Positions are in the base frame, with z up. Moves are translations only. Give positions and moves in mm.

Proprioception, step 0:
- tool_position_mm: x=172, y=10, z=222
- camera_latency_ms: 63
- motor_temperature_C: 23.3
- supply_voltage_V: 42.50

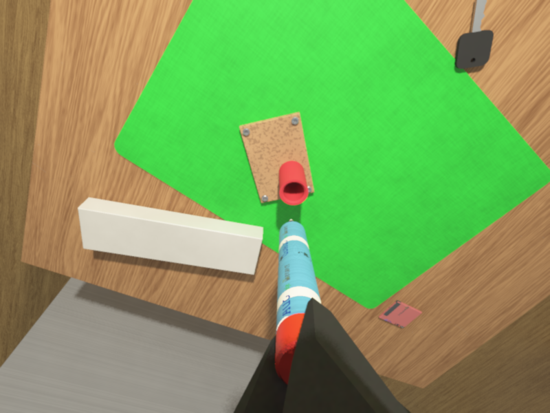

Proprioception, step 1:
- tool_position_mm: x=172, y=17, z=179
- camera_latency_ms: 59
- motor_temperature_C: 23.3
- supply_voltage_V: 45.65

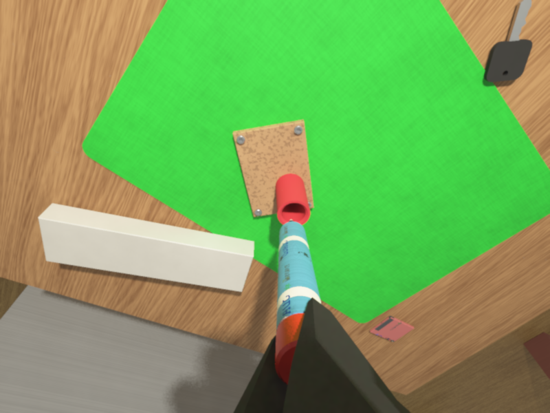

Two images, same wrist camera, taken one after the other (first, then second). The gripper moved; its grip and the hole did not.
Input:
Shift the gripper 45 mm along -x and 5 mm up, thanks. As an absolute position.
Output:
x=127, y=17, z=184

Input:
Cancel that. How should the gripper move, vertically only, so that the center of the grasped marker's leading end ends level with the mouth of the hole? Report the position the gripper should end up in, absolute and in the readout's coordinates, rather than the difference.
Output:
x=172, y=17, z=168
